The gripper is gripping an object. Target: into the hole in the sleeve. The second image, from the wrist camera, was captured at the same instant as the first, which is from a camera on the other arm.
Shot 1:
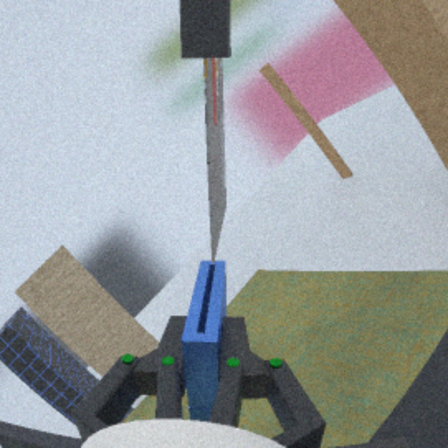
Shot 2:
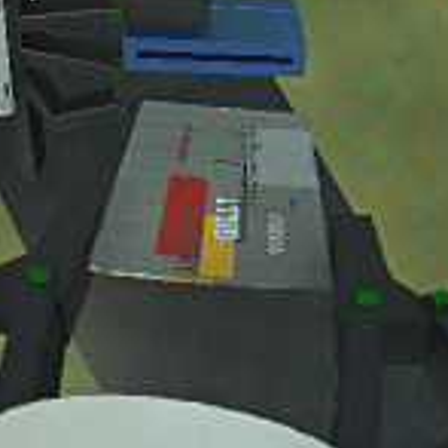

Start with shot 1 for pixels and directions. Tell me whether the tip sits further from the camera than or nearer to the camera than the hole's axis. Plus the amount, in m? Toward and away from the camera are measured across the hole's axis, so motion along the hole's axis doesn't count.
0.0035 m further
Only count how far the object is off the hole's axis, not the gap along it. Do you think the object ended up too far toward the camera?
No
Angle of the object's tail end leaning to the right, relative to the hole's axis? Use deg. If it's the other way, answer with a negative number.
-1
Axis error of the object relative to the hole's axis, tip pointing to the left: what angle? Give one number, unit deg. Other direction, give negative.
-1
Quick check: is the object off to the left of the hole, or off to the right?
It's off to the right.
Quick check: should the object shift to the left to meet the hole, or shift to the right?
It should shift to the left.
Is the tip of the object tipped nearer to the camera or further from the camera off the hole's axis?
Further
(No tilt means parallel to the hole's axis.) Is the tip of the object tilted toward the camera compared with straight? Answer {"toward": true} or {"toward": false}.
{"toward": false}
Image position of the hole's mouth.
(207, 294)
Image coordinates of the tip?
(220, 230)
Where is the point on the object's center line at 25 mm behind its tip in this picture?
(218, 170)
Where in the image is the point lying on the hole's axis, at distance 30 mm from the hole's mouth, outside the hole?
(205, 228)
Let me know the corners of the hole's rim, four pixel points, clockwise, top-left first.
(209, 264), (215, 264), (204, 333), (196, 333)
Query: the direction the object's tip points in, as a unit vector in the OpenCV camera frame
[0.02, 0.94, 0.33]
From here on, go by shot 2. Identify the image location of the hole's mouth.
(214, 57)
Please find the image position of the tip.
(225, 108)
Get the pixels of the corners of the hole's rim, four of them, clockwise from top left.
(136, 50), (292, 56), (292, 64), (136, 57)
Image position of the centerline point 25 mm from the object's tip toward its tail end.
(222, 146)
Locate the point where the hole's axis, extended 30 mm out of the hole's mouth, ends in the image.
(213, 95)
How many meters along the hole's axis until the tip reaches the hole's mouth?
0.0278 m
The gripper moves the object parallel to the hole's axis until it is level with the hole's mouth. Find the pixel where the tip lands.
(225, 72)
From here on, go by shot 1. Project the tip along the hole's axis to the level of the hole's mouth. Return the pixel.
(221, 289)
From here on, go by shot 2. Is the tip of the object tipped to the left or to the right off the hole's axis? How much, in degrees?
3° right
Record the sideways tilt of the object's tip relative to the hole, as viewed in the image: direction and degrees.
Right, 3°
